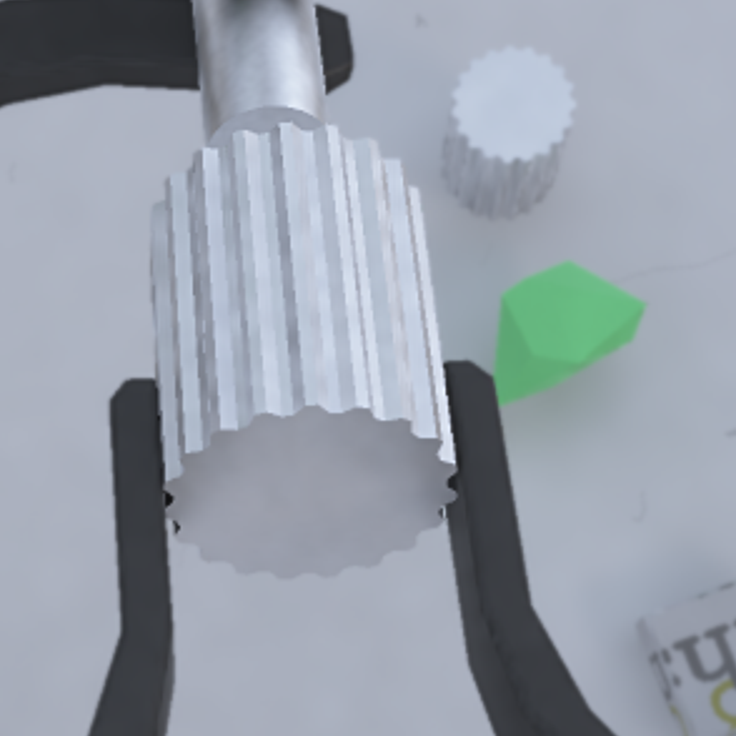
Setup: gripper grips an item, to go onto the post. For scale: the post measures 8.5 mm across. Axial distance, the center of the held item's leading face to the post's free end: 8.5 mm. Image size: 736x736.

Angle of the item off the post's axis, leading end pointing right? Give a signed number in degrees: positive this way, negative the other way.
1

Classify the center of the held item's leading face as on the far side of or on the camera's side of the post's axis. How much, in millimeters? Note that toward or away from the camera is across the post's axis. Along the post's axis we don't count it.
2.3 mm to the camera's side

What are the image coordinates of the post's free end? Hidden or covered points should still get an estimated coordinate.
x=269, y=153

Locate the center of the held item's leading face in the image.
x=284, y=224

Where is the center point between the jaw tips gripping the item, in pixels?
x=296, y=395

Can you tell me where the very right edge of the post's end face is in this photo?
x=332, y=145

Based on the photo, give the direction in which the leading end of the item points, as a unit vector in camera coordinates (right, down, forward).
[-0.04, -0.87, 0.49]
